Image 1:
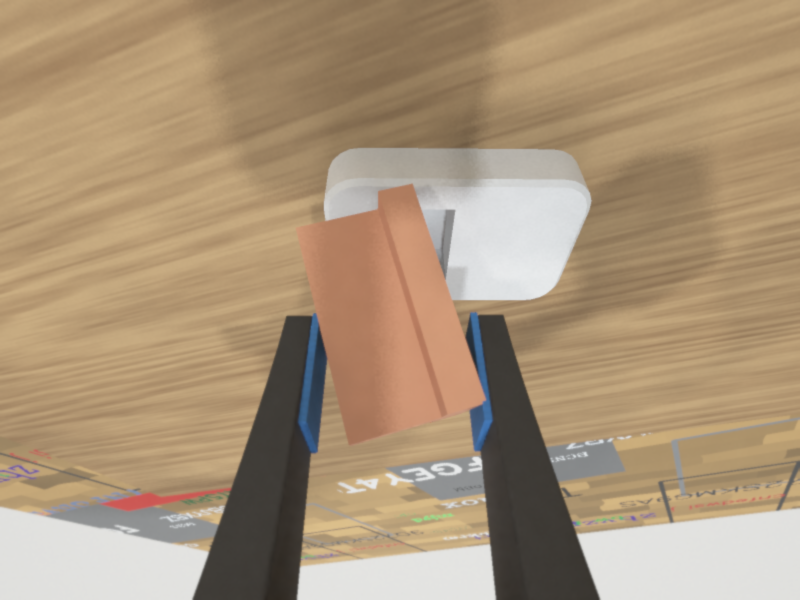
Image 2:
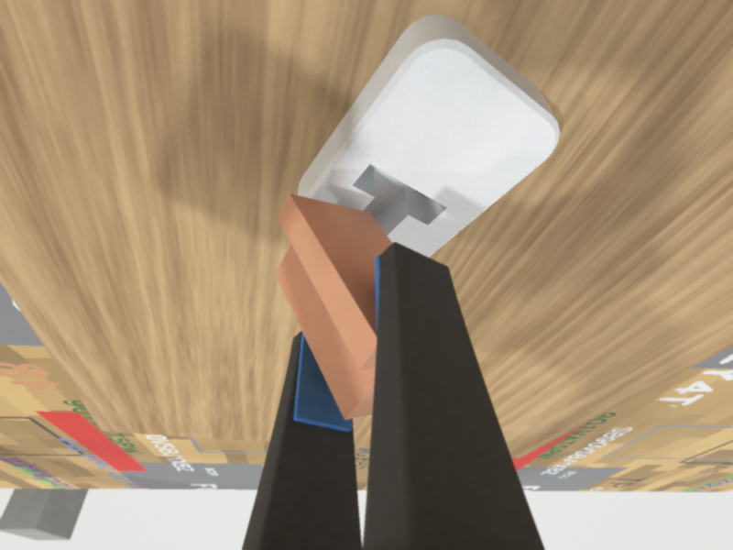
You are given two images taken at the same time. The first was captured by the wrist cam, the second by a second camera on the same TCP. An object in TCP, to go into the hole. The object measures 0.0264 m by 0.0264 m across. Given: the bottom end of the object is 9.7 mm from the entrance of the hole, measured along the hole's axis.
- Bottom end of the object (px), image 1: (354, 226)
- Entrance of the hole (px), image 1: (401, 247)
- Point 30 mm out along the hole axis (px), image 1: (402, 337)
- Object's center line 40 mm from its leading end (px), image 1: (401, 390)
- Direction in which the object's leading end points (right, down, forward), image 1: [-0.28, -0.92, 0.28]
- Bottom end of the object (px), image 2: (310, 241)
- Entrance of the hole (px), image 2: (381, 217)
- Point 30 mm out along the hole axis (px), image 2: (385, 299)
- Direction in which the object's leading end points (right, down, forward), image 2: [-0.45, -0.68, 0.58]
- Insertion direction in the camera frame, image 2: [-0.02, -0.78, 0.62]
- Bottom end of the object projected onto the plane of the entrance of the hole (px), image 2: (313, 217)
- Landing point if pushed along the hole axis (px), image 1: (356, 199)
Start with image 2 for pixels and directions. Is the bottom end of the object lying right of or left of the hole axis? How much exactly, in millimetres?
Left, 20.2 mm
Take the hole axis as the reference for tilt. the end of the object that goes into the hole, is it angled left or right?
left
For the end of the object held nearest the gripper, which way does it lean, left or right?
right
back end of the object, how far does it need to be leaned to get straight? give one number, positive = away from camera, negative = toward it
+3°
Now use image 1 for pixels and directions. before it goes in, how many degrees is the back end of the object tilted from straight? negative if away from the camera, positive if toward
-20°
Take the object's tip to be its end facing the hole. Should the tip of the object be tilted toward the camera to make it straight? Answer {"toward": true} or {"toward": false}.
{"toward": false}
